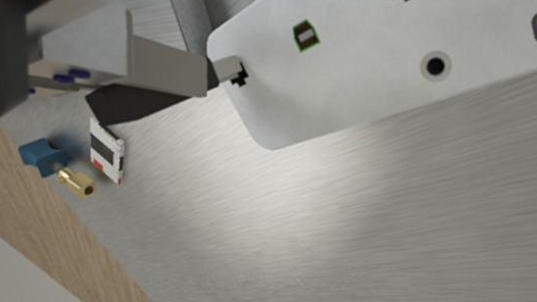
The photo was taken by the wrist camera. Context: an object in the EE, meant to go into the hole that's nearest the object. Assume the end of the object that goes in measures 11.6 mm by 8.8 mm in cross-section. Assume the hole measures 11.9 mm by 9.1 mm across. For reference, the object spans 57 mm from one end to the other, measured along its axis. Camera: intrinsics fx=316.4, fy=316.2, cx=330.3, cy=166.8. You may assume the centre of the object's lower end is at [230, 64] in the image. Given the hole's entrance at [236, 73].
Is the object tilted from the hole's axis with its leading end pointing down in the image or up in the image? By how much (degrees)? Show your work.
Leading end at [230, 64]
50 mm back along its center line: [122, 102]
If it were straight, that would be at [122, 102]
The difference has a component of 0.2 px down in the image
At about 3.5 px/mm, that's 0.2 / 3.5 = 0.1 mm
Its rear end leans asin(0.1 / 50) = 0° that way
=> 0°
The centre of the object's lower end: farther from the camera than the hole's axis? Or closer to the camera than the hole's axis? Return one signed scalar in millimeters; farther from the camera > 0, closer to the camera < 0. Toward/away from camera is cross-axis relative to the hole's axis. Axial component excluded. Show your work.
Leading end at [230, 64], hole at [236, 73]
Gap along the axis ≈ 0.8 mm
Pushed straight in, it lands at [231, 63]
Its miss has a component of 0.8 px farther from the camera
Scale that way ≈ 1.65 px/mm
Offset = 0.8 / 1.65 = 0.5 mm
=> 0.5
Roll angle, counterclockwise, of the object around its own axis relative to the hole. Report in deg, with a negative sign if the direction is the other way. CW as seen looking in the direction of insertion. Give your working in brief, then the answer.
Across its leading end, its midline runs from [226, 54] to [233, 74]
Matched to the hole, that would run from [224, 54] to [235, 73]
So it's rolled about 12° clockwise
=> -12
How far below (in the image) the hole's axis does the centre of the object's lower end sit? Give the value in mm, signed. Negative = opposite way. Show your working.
Leading end at [230, 64], hole at [236, 73]
Gap along the axis ≈ 0.8 mm
Pushed straight in, it lands at [231, 63]
Its miss has a component of 11.2 px up in the image
Scale that way ≈ 2.45 px/mm
Offset = 11.2 / 2.45 = 4.6 mm
=> -4.6
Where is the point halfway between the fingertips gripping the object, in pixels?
[189, 81]
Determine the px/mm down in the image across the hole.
2.4
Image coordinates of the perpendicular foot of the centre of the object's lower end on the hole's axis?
[235, 74]
